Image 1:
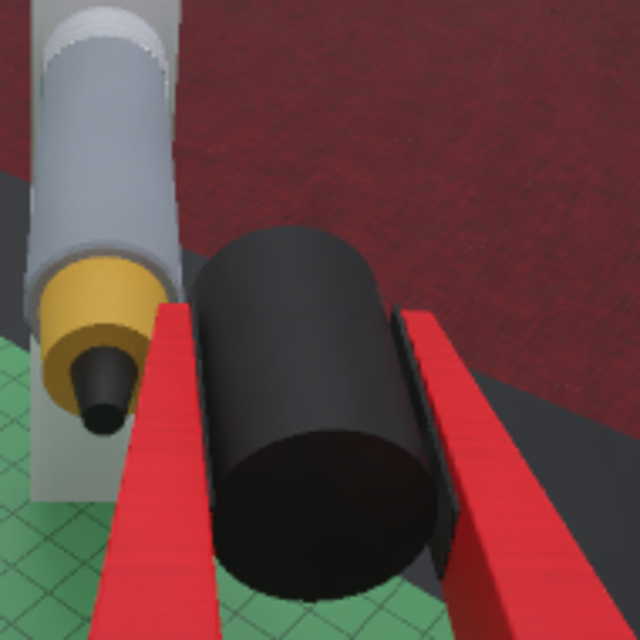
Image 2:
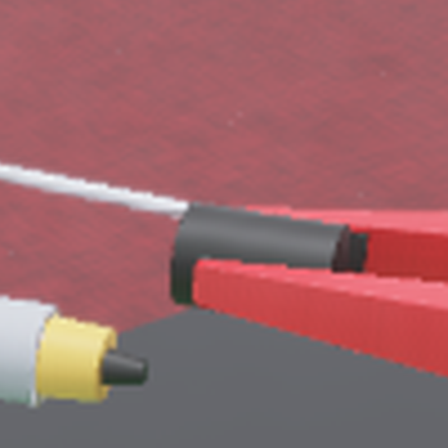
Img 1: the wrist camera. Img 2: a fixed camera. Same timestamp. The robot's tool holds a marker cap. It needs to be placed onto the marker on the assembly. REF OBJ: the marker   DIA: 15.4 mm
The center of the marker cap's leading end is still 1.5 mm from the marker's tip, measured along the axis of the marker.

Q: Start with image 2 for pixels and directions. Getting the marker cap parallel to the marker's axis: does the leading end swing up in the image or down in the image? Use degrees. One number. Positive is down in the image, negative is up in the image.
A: 0
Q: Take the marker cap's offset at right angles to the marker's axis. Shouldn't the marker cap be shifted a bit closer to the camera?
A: Yes
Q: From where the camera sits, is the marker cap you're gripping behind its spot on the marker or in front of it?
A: Behind
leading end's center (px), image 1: x=283, y=303
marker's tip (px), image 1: x=103, y=419
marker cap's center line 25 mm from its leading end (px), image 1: x=315, y=477
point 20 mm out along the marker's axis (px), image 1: x=103, y=561
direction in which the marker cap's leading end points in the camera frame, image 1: [-0.07, -0.48, 0.88]
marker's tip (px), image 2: x=145, y=372
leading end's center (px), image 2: x=183, y=253
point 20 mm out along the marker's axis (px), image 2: x=248, y=389
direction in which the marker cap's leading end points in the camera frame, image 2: [-0.93, -0.21, 0.31]
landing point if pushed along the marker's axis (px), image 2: x=175, y=252
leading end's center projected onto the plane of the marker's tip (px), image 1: x=281, y=295
